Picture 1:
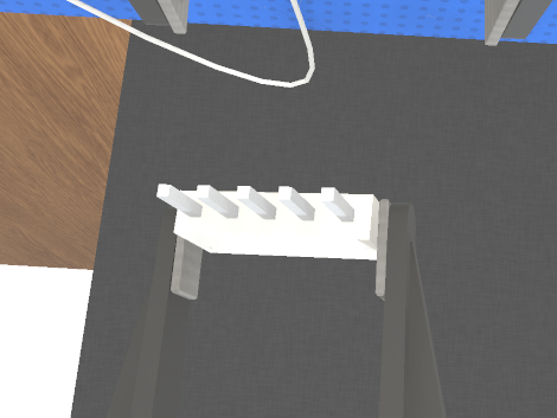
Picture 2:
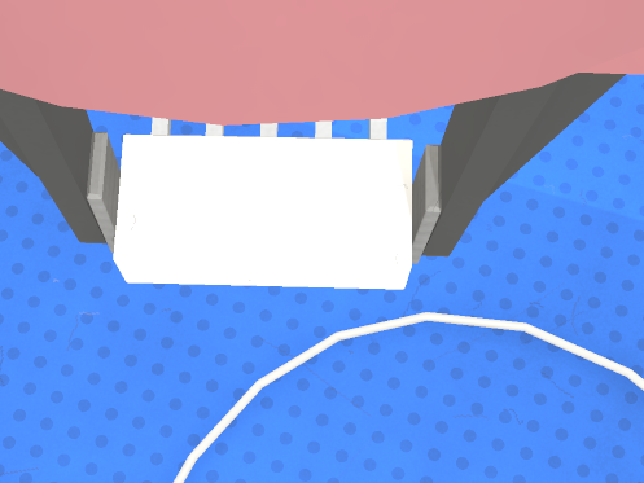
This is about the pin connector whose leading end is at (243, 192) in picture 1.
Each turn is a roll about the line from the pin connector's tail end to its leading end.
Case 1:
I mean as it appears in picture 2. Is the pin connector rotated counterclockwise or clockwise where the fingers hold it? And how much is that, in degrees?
Counterclockwise, 2.2°
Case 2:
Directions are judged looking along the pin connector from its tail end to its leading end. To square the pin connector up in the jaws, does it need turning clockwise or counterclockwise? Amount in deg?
Clockwise, 2.2°
